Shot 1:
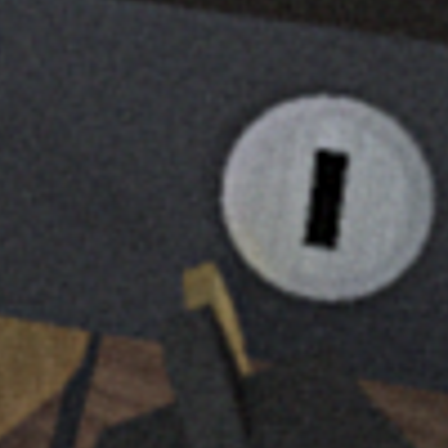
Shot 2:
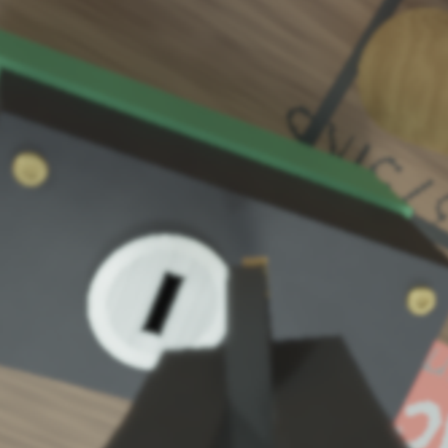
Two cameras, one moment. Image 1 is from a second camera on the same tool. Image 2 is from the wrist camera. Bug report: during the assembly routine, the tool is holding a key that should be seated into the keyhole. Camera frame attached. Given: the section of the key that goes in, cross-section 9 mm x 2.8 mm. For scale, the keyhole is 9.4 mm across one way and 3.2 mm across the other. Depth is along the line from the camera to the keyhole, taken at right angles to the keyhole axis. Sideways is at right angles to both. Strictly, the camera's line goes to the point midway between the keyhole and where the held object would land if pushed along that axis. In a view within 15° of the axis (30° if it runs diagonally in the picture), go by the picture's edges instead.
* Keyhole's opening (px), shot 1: (326, 199)
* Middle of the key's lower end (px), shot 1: (213, 301)
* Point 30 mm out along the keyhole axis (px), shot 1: (282, 306)
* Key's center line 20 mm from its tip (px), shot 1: (227, 381)
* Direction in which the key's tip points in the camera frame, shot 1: [0.00, -0.23, 0.97]
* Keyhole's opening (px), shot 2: (162, 303)
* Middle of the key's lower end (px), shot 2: (256, 268)
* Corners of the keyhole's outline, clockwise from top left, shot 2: (164, 268), (187, 276), (161, 338), (138, 331)
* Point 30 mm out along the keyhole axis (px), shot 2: (199, 410)
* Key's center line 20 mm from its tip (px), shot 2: (255, 322)
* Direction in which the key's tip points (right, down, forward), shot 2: [-0.04, -0.33, 0.94]
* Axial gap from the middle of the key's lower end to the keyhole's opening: 4.2 mm
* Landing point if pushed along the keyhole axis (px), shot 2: (250, 257)
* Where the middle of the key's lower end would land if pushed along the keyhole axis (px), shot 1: (221, 286)

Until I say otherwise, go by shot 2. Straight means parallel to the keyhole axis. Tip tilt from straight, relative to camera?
8° away from the camera.

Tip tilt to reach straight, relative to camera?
8° toward the camera.

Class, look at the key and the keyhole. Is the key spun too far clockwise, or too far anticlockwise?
anticlockwise

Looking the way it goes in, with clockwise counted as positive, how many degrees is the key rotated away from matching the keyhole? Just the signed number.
-28

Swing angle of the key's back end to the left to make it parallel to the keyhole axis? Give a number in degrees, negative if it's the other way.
-10

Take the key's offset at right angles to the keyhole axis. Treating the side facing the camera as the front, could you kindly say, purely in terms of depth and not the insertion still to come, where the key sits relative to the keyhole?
In front of it

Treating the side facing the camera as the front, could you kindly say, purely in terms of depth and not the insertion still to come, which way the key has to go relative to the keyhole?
Toward the back

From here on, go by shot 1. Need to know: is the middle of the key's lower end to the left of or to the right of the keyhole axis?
Left

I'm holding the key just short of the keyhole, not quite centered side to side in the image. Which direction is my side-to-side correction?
Rightward.
